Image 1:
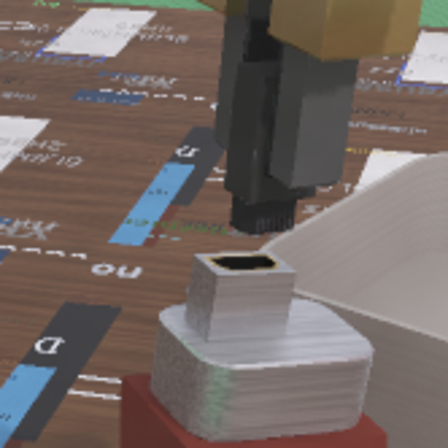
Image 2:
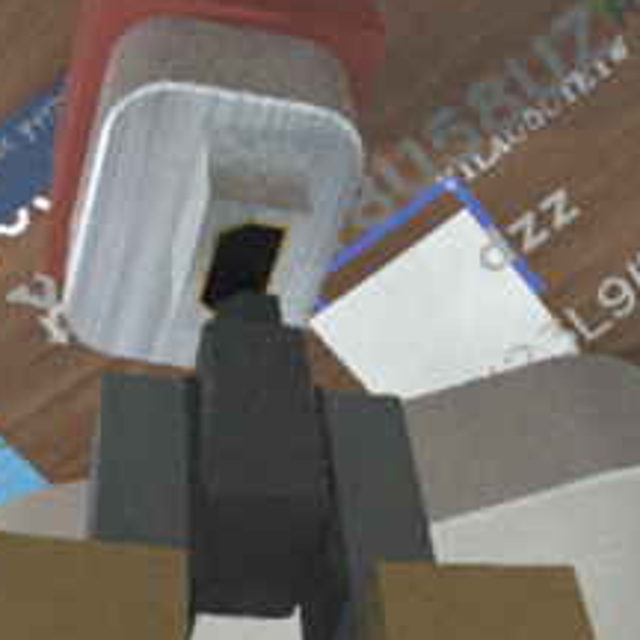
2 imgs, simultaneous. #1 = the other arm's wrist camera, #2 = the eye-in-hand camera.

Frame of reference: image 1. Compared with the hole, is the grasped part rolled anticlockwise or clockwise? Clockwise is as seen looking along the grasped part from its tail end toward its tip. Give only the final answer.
anticlockwise
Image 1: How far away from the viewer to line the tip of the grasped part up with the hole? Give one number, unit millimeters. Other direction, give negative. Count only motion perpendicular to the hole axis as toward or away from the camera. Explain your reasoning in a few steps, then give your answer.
Image 1: tip at (265, 227), hole at (245, 262)
Image 2: tip at (238, 340), hole at (240, 272)
Let g be the gap along the axis, d the offset away from image 1's camera, and s the offset to the right in image 1
s ≈ 3.1 mm
In image 1 it looks 8.5 mm out along the axis: 0.94 g + 0.35 d = 8.5
In image 2 it looks -0.7 mm across the axis (right is positive): 0.67 d - 0.74 s = -0.7
Solving: g = 8.2 mm, d = 2.4 mm
=> -2.4
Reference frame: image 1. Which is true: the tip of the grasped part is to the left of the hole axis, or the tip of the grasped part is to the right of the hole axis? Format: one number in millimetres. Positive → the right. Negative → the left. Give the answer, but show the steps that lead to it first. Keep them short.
Tip at (265, 227), hole at (245, 262)
Gap along the axis ≈ 8.2 mm
Pushed straight in, it lands at (259, 261)
Its miss has a component of 13.8 px to the right
Scale that way ≈ 4.4 px/mm
Offset = 13.8 / 4.4 = 3.1 mm
=> 3.1
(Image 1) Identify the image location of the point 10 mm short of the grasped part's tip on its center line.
(270, 185)
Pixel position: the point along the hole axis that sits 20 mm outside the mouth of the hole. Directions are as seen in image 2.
(246, 381)
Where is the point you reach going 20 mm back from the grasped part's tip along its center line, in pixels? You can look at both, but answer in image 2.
(246, 451)
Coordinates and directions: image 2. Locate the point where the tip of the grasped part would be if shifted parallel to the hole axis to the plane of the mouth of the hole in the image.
(235, 297)
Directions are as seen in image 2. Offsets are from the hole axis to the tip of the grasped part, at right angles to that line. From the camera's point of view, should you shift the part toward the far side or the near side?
The near side
